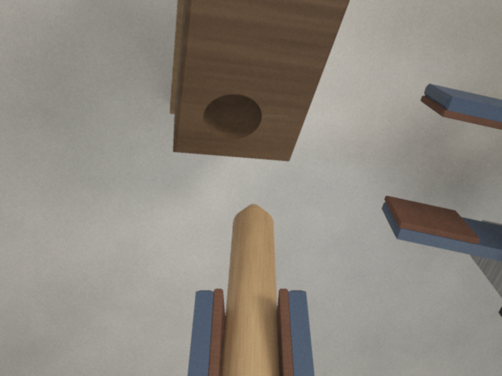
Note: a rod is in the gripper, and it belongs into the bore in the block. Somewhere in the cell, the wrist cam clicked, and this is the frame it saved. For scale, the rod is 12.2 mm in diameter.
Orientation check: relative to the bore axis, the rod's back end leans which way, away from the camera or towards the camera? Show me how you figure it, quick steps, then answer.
If it were straight, the rod would be seen about 52° from end-on
It's seen about 37° from end-on
Its back end leans 52 - 37 = 15° towards the camera, so its tip points away from the camera
So: towards
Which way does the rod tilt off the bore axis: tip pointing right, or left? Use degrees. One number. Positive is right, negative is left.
5
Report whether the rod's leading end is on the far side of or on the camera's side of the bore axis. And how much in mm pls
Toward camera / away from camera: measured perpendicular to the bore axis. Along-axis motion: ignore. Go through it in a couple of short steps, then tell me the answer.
Tip at [253, 209], bore at [232, 118]
Gap along the axis ≈ 8.2 mm
Pushed straight in, it lands at [251, 189]
Its miss has a component of 72.2 px away from the camera
Scale that way ≈ 2.36 px/mm
Offset = 72.2 / 2.36 = 30.6 mm
So: 30.6 mm to the far side
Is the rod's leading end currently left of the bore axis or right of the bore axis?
right
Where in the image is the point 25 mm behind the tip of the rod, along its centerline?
[252, 266]
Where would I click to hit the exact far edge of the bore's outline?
[235, 139]
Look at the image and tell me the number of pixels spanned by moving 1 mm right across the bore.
3.7
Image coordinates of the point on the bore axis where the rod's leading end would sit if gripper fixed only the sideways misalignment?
[234, 138]
